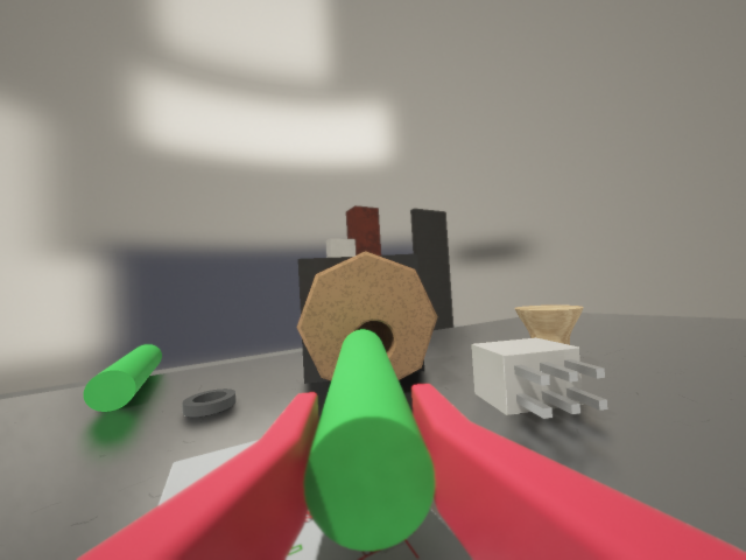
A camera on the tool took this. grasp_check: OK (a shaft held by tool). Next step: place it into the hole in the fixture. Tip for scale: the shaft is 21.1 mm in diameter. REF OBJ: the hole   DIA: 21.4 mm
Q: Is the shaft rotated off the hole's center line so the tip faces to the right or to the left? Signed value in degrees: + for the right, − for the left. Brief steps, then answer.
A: Tip at [362, 350]
50 mm back along its center line: [364, 382]
If it were straight, that would be at [377, 381]
The difference has a component of 13.3 px to the left
At about 2.99 px/mm, that's 13.3 / 2.99 = 4.4 mm
Its rear end leans asin(4.4 / 50) = 5° that way, so its tip points to the right
Answer: +5
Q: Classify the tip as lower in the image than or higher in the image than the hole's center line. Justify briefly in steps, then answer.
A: Tip at [362, 350], hole at [374, 341]
Gap along the axis ≈ 3.3 mm
Pushed straight in, it lands at [361, 349]
Its miss has a component of 7.6 px toward the bottom of the picture
Scale that way ≈ 1.96 px/mm
Offset = 7.6 / 1.96 = 3.9 mm
Answer: Lower
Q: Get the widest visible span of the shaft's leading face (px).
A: 42
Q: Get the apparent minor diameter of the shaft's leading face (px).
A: 41
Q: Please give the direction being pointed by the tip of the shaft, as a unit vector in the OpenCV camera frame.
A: [-0.05, 0.03, 1.00]
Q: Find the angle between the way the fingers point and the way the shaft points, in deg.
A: 0
